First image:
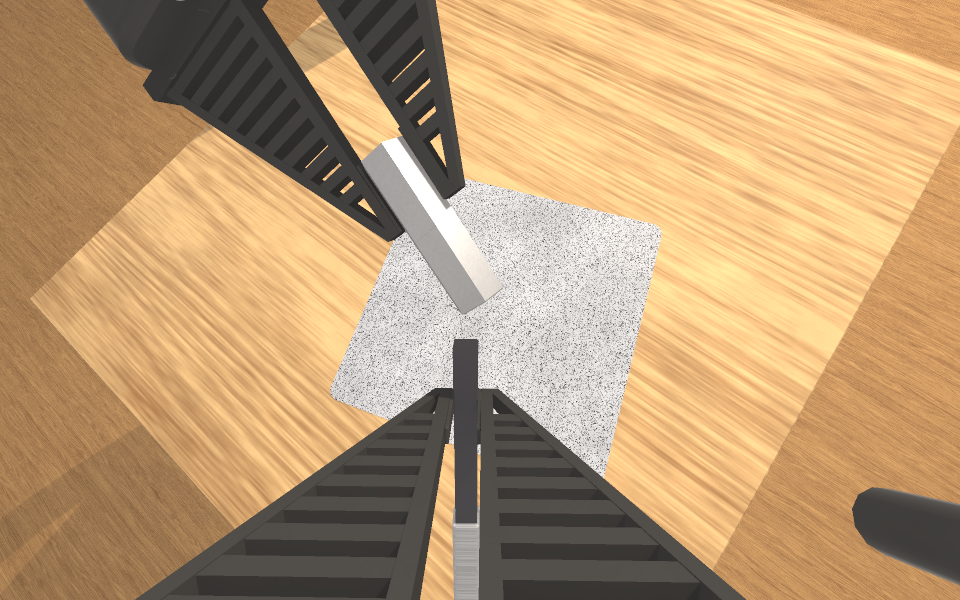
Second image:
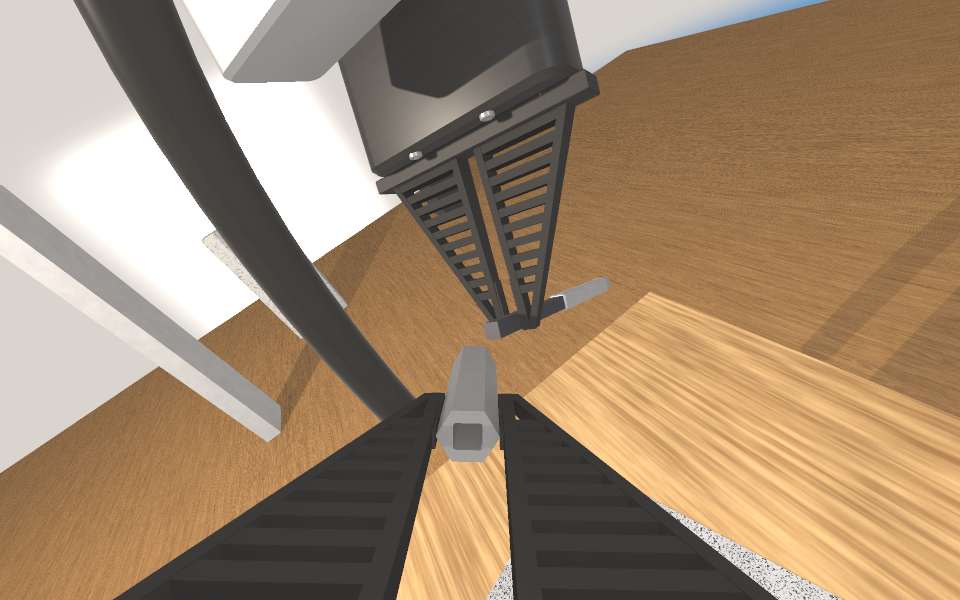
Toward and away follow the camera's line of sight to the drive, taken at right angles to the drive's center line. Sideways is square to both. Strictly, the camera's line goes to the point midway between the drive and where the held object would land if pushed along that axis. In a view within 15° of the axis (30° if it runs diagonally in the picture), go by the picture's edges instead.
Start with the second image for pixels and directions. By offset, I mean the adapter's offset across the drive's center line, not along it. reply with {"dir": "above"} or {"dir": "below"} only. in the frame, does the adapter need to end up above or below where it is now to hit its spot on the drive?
{"dir": "above"}

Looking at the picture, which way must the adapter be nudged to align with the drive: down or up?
Up

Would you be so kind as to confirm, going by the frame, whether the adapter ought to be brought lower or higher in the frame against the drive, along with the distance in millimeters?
Higher, 7.7 mm

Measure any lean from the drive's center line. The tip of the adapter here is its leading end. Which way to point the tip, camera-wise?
Toward the camera.

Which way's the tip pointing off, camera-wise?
Away from the camera.

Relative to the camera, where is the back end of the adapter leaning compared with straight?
Toward the camera

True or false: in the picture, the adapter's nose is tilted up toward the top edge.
True

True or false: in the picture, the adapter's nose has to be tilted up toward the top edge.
False

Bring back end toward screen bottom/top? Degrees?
Toward screen top, 17°

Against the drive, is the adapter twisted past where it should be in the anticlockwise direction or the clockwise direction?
clockwise

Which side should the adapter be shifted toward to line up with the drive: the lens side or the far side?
the lens side

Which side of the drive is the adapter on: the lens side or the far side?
the far side
